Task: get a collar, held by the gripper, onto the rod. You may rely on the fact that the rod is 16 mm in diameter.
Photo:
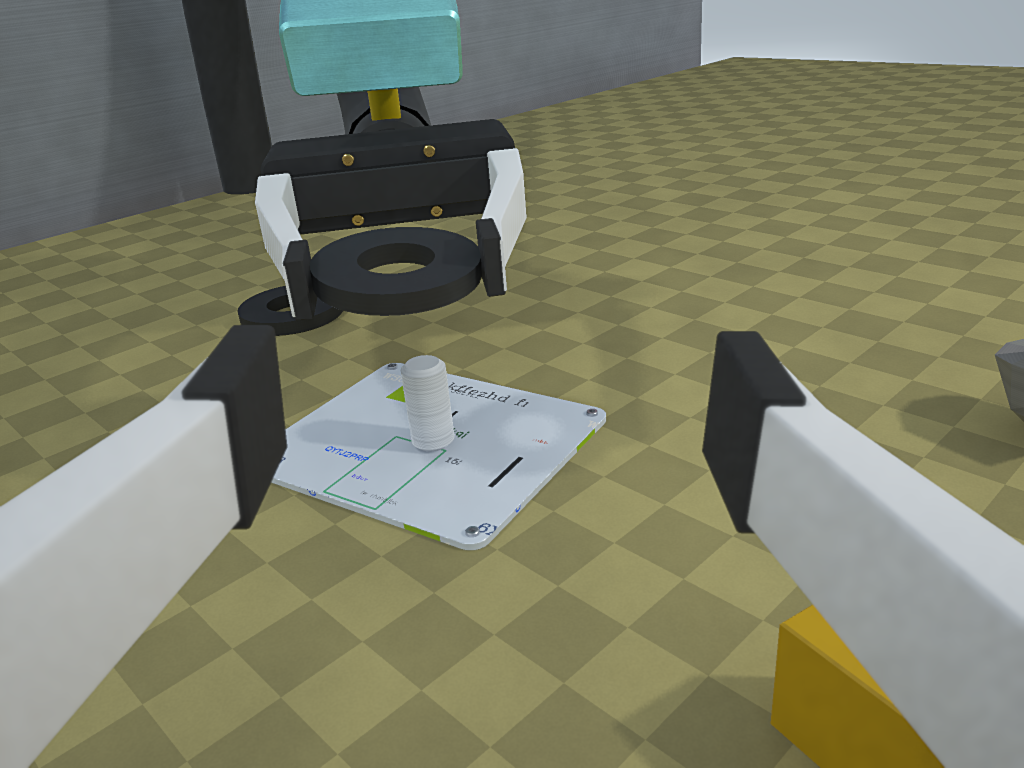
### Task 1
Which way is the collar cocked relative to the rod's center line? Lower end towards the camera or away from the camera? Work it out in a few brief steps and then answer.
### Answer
If it were straight, the collar would be seen about 70° from end-on
It's seen about 66° from end-on
Its upper end leans 70 - 66 = 4° towards the camera, so its lower end points away from the camera
Answer: Away
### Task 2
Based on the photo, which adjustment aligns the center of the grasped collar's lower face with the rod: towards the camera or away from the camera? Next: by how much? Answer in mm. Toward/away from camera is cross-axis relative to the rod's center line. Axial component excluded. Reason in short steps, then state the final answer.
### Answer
Lower end at (398, 278), rod at (422, 362)
Gap along the axis ≈ 36.5 mm
Pushed straight on, it lands at (413, 378)
Its miss has a component of 14.8 px towards the camera
Scale that way ≈ 1.26 px/mm
Offset = 14.8 / 1.26 = 11.7 mm
Answer: 11.7 mm away
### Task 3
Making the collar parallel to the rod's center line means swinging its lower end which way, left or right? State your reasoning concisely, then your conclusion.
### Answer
Lower end at (398, 278)
10 mm back along its center line: (395, 249)
If it were straight, that would be at (393, 248)
The difference has a component of 1.5 px right
At about 3.19 px/mm, that's 1.5 / 3.19 = 0.5 mm
Its upper end leans asin(0.5 / 10) = 3° that way, so its lower end points left
Answer: Right
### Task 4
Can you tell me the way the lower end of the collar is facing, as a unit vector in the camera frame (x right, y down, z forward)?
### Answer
[0.02, 0.85, 0.52]
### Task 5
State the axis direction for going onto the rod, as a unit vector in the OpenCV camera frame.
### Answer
[0.08, 0.88, 0.46]
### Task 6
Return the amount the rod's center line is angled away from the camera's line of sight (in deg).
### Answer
64
